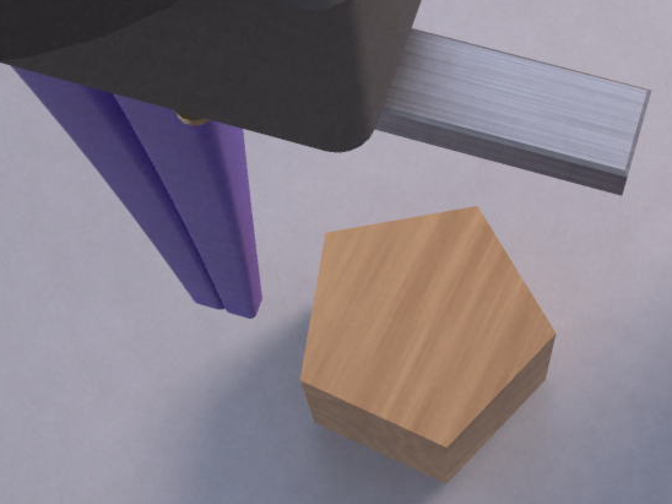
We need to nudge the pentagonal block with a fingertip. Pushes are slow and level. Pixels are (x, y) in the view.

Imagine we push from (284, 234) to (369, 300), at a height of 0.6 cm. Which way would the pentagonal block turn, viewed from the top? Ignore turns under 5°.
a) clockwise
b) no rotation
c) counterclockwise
b
